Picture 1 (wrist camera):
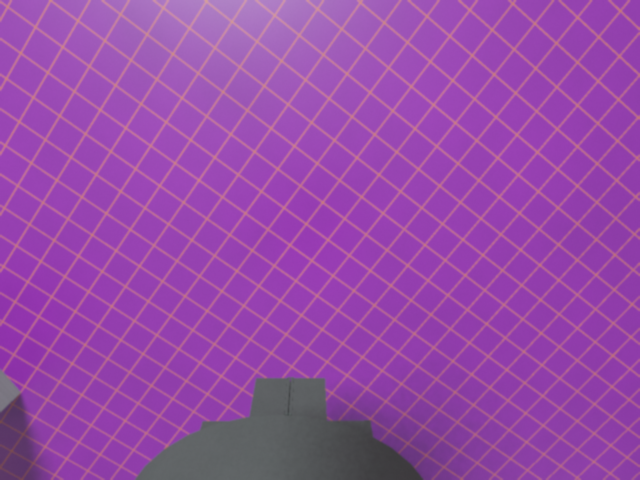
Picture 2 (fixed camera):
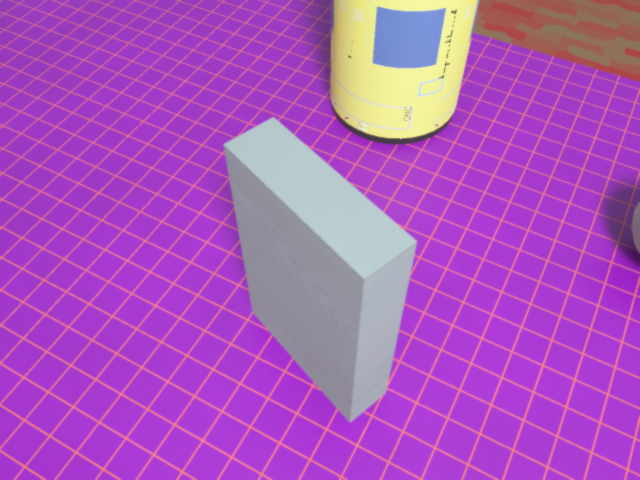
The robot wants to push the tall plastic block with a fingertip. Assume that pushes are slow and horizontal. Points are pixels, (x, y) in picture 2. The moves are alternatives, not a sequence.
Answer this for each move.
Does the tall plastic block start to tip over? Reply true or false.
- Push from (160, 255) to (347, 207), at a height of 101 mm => true
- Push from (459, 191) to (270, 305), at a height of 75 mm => true
